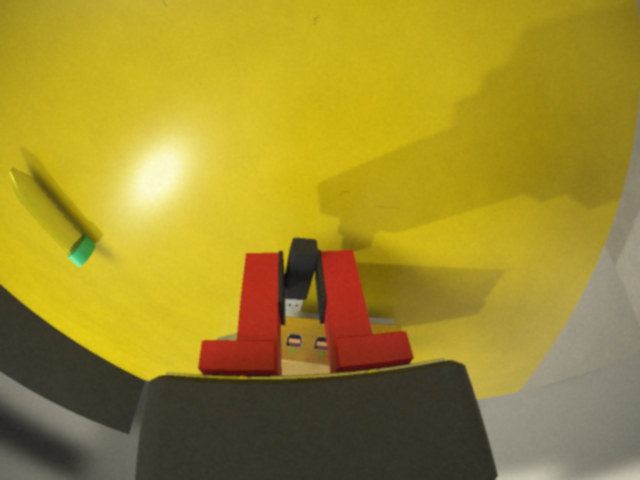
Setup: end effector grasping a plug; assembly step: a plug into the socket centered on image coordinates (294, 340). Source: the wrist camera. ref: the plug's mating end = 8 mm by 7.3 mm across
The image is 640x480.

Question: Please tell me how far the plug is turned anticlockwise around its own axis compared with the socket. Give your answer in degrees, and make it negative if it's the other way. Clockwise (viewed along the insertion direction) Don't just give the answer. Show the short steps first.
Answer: Across its tip, its midline runs from (283, 304) to (299, 305)
Matched to the socket, that would run from (283, 303) to (299, 307)
So it's rolled about 12° anticlockwise
Final answer: 12
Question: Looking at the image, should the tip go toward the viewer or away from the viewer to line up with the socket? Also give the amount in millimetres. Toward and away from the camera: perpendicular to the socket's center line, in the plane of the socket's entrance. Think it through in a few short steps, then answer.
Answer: Tip at (291, 305), socket at (294, 340)
Gap along the axis ≈ 24.3 mm
Pushed straight in, it lands at (296, 325)
Its miss has a component of 13.5 px away from the viewer
Scale that way ≈ 1.59 px/mm
Offset = 13.5 / 1.59 = 8.5 mm
Final answer: 8.5 mm toward
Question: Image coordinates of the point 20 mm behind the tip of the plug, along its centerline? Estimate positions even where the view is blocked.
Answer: (297, 281)
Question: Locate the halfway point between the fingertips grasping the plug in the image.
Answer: (299, 263)
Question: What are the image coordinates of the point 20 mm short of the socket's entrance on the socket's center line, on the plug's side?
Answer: (289, 325)
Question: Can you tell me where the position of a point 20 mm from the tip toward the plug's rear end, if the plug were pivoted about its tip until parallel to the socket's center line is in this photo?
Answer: (286, 283)
